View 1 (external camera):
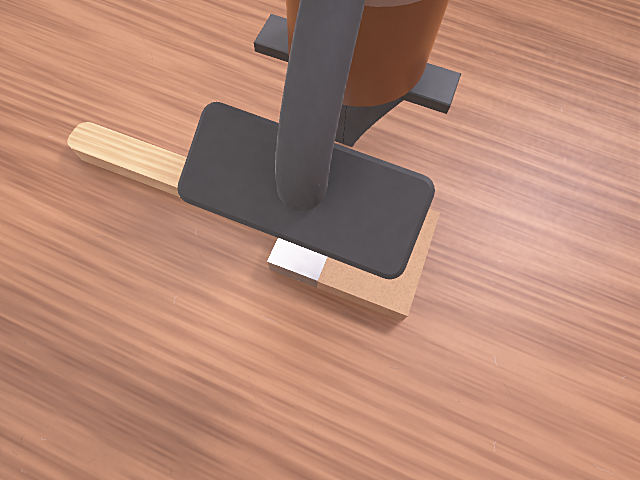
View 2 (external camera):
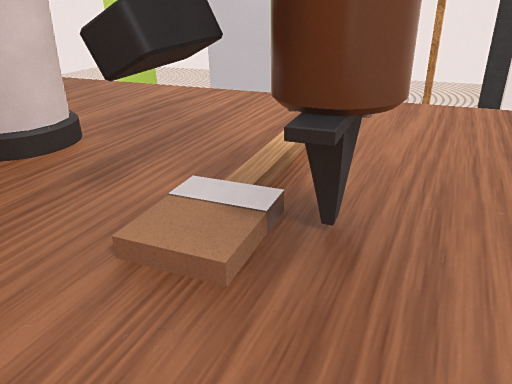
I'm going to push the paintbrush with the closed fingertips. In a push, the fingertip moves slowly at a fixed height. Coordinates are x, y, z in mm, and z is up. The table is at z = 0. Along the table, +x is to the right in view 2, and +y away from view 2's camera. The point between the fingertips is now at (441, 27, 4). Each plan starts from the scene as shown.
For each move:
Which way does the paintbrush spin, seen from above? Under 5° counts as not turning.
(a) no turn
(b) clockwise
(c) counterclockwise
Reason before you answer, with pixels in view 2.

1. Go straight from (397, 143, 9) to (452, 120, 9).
Center of mass: (238, 191)
Path: (248, 141) to (325, 149)
Looking along the push, its line passes 78 mm left of the center of mass.
Pushing on the left turns it clockwise.
Answer: b

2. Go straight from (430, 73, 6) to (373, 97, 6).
Center of mass: (238, 191)
Path: (300, 181) to (210, 168)
Looking along the push, its line passes 26 mm right of the center of mass.
Pushing on the right turns it counterclockwise.
Answer: c

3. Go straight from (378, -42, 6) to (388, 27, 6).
Center of mass: (238, 191)
Path: (186, 316) to (227, 220)
The line of the push goes through the center of mass.
That leaves almost no lever to turn it.
Answer: a
